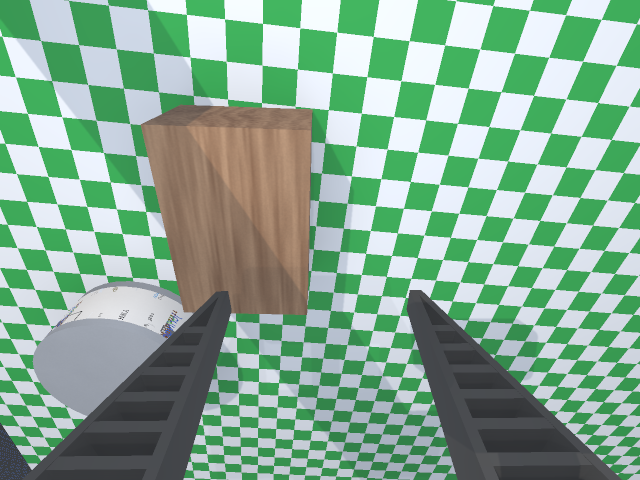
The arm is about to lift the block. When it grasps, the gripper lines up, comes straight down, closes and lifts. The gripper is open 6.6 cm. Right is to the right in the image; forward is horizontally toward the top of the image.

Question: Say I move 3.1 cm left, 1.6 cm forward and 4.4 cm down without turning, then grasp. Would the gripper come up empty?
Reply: No
